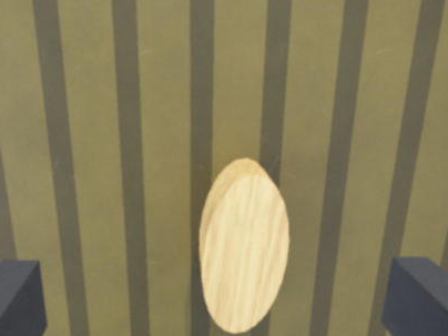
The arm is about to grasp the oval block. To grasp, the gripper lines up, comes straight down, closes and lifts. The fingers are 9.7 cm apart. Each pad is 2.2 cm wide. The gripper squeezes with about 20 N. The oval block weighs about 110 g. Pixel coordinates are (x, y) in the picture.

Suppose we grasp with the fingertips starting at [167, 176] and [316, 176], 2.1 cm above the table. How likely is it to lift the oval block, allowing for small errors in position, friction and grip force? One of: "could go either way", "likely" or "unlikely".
could go either way
